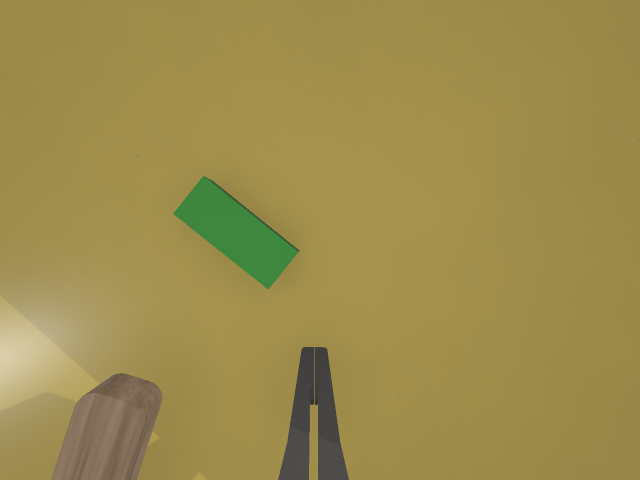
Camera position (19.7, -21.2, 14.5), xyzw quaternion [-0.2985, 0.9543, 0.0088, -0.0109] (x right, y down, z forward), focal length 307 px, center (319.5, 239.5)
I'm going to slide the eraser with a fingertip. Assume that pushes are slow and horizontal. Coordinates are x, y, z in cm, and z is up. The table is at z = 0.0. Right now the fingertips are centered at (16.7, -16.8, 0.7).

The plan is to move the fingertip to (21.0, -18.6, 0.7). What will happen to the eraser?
It slides along with almost no turn.

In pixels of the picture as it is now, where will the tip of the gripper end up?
(259, 263)

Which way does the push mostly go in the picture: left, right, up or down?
up

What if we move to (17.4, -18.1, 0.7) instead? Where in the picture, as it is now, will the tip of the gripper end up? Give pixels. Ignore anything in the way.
(319, 318)

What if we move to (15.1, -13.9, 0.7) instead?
(308, 421)
